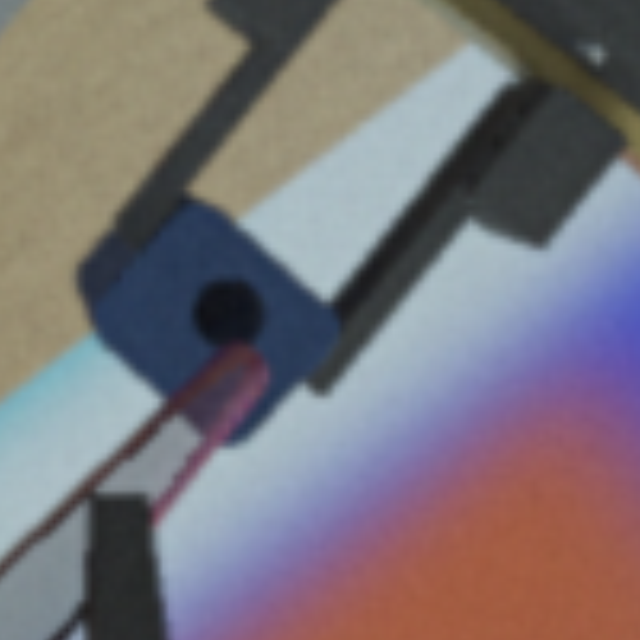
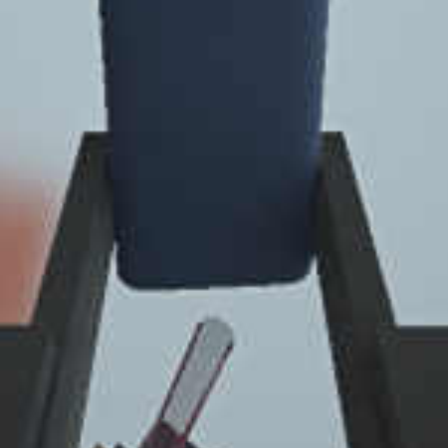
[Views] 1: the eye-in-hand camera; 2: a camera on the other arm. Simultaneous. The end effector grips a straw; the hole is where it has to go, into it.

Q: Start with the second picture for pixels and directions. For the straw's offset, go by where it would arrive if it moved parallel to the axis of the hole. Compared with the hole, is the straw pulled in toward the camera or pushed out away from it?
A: Pushed out
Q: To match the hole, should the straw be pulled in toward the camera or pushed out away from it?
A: Pulled in
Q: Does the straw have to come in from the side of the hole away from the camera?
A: Yes
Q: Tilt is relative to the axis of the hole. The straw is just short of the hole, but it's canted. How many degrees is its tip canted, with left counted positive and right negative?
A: -14°
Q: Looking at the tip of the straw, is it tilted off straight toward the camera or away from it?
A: Toward
